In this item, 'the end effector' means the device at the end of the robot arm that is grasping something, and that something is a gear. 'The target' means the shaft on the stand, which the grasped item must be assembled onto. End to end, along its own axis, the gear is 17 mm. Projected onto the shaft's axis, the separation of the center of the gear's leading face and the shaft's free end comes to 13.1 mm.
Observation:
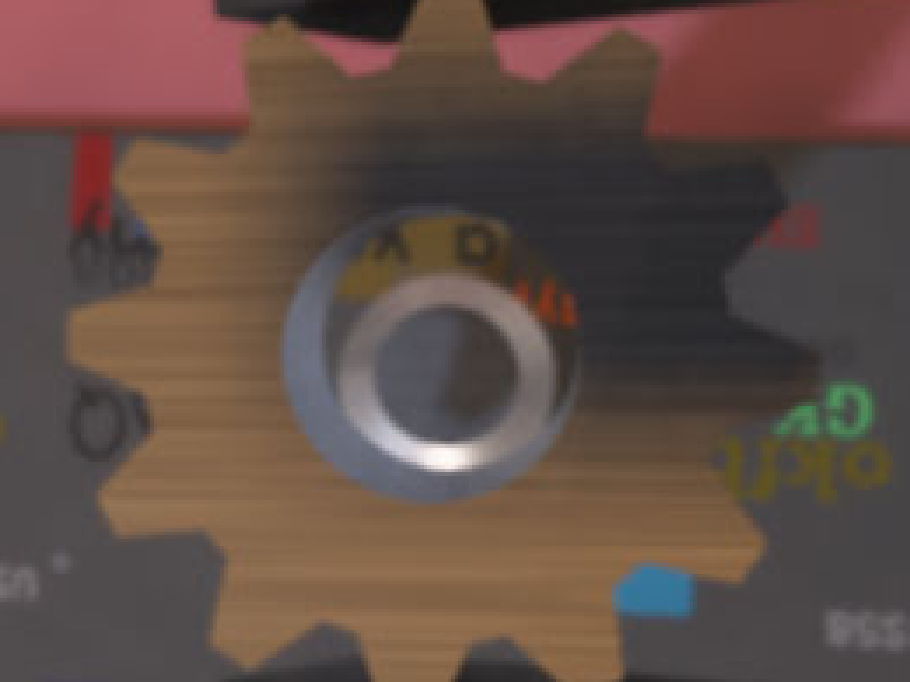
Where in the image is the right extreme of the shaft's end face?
[519, 373]
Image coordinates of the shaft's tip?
[445, 375]
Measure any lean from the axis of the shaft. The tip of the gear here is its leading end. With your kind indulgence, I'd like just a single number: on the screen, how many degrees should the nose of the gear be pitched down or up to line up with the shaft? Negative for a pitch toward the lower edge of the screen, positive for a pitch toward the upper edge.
-10°
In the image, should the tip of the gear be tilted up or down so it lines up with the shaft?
down
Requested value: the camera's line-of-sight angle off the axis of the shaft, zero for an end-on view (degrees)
7°
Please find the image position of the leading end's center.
[448, 341]
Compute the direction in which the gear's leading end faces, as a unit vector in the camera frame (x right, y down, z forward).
[0.23, -0.05, 0.97]
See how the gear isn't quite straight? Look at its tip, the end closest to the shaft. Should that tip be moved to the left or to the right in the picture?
Left
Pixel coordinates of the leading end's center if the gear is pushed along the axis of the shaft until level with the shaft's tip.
[449, 375]
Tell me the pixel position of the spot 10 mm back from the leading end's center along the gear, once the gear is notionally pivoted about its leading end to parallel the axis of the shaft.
[448, 310]
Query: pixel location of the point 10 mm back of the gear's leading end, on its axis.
[438, 349]
